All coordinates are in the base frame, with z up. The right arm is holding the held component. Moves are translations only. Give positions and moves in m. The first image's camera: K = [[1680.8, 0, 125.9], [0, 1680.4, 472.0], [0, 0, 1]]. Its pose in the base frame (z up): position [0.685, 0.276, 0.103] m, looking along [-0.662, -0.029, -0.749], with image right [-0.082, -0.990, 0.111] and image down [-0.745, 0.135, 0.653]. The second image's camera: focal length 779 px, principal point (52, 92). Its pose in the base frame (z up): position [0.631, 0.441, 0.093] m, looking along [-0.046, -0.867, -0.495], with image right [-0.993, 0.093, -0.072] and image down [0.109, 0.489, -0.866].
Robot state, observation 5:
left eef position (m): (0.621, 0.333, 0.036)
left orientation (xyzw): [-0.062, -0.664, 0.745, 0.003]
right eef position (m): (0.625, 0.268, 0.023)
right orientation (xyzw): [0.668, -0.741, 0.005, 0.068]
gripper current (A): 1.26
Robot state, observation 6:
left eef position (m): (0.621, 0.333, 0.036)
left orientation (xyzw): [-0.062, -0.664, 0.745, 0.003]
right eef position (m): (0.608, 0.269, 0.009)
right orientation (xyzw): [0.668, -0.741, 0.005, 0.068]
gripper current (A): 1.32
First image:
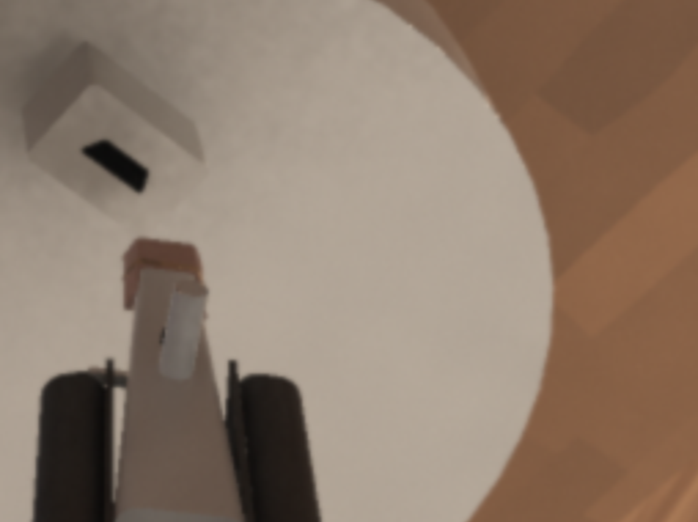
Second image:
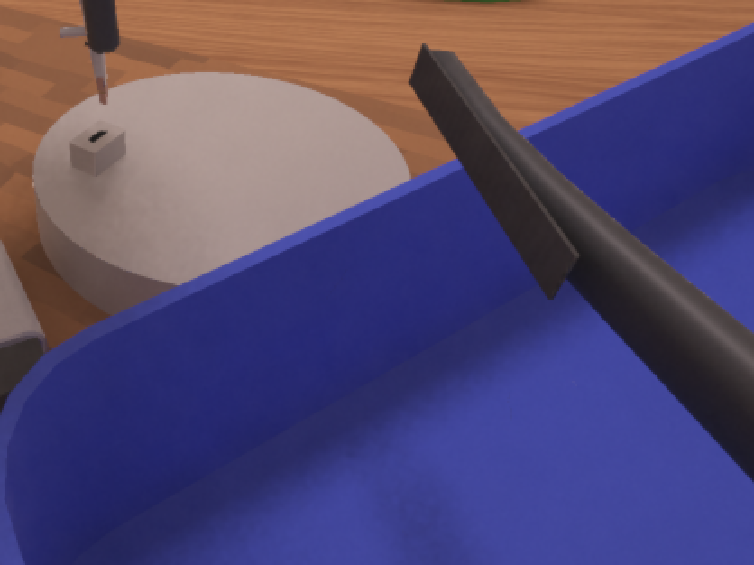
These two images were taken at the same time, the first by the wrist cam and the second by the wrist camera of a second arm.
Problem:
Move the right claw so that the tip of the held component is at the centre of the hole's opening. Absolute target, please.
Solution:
(0.611, 0.271, -0.001)
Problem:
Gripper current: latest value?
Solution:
1.32 A
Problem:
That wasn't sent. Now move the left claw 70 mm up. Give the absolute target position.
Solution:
(0.621, 0.333, 0.106)
